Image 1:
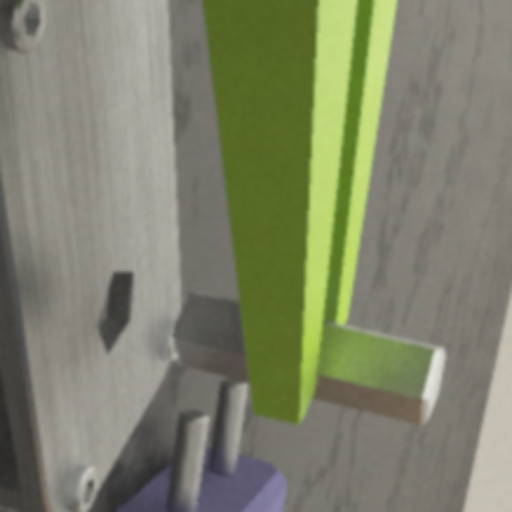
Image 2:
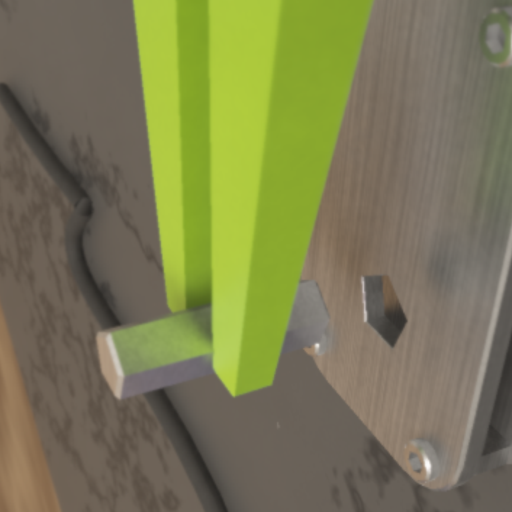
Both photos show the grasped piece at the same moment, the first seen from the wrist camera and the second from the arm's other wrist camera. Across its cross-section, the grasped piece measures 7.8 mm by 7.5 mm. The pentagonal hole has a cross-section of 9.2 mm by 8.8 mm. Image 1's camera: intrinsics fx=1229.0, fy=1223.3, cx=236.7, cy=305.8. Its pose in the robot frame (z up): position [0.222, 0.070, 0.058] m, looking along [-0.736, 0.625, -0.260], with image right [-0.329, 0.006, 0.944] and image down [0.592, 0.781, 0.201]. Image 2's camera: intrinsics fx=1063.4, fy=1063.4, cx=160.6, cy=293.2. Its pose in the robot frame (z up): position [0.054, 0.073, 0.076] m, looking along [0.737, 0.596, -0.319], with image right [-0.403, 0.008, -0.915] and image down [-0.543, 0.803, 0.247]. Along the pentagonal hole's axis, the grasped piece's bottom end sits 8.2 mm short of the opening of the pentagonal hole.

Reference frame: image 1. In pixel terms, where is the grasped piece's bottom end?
x=185, y=324
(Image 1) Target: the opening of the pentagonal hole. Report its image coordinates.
x=117, y=309
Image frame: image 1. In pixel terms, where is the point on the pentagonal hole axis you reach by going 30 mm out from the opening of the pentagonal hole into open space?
x=404, y=372
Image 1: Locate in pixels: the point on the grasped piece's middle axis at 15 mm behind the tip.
x=330, y=359
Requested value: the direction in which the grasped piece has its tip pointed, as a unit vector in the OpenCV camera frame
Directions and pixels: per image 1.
[-0.94, -0.22, 0.28]
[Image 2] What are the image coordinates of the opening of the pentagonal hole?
x=382, y=308
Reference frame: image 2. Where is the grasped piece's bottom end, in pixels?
x=314, y=307
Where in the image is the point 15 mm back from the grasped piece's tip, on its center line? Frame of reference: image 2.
x=194, y=339
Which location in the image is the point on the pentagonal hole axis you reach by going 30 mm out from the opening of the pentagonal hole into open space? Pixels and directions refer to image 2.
x=145, y=378
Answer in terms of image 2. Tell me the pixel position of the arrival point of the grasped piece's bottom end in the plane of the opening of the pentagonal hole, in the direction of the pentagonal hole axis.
x=376, y=289
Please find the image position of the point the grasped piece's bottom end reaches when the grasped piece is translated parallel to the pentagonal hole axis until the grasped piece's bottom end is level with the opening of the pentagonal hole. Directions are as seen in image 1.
x=109, y=307
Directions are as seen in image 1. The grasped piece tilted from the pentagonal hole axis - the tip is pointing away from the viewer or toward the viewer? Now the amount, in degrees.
1.1° away
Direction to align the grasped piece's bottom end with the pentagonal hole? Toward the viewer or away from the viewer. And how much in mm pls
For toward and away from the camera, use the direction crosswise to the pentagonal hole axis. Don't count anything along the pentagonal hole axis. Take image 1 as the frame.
2 mm away
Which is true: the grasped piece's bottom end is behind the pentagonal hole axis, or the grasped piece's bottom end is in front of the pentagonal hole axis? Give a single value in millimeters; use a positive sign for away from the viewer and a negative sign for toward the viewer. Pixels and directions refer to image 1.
-2
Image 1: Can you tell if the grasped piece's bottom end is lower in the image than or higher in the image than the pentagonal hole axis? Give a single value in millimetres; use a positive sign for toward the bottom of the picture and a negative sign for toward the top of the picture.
0
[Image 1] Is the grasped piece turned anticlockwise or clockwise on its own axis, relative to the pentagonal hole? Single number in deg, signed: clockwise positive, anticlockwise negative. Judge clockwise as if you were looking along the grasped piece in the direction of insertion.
1.1
